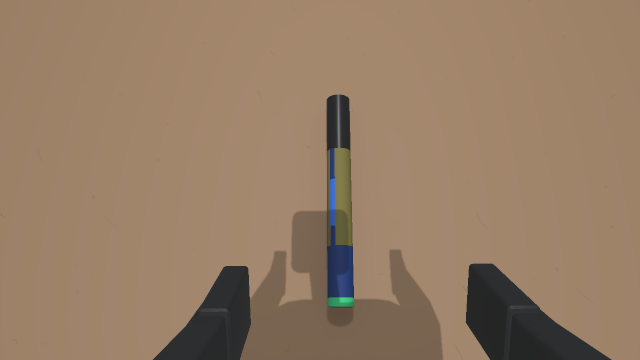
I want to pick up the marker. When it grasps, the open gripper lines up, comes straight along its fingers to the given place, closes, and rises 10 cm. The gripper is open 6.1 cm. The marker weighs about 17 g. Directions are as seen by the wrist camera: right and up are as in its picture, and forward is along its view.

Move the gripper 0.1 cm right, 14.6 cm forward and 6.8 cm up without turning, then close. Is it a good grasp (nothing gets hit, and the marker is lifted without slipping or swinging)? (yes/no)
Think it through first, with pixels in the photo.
Open fingertips: (290, 124) and (386, 123)
Their height above the table: 3.0 cm
Way in: clear.
Between the pads: nothing. They close 1.2 cm short of it.
Answer: no

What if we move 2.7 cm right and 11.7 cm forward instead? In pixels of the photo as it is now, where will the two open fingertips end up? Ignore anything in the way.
(332, 238) and (440, 236)

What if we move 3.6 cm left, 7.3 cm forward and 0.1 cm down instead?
(198, 254) and (332, 253)

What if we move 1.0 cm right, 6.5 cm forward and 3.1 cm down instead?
(297, 325) and (436, 324)
